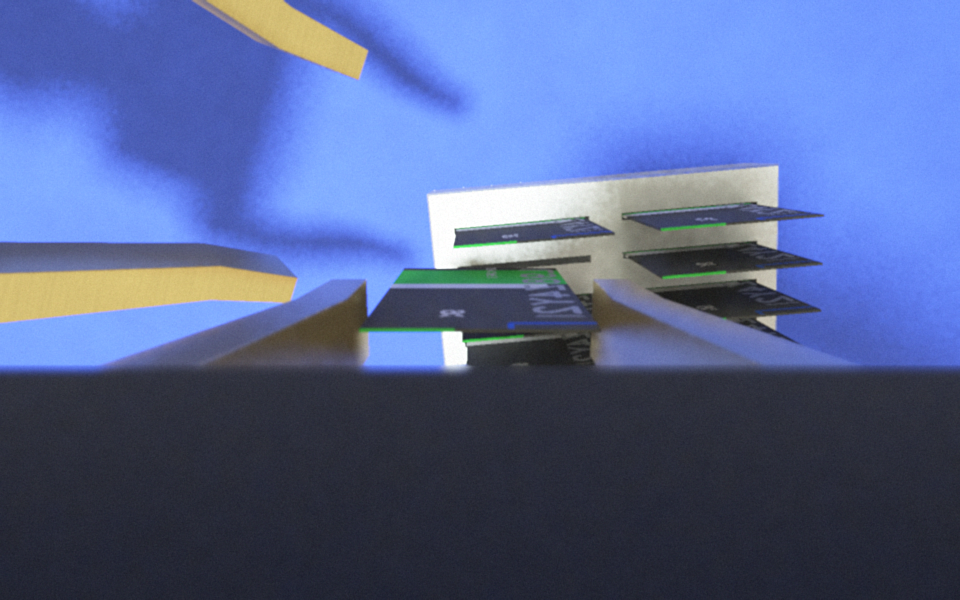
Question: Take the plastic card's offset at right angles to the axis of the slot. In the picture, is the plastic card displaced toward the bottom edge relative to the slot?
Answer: No
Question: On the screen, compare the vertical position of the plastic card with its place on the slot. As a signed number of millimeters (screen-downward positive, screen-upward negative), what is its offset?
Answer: -4.2 mm
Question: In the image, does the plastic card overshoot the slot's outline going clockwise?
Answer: Yes.
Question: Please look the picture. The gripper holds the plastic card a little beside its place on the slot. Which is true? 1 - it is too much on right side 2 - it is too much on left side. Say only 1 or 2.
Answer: 2
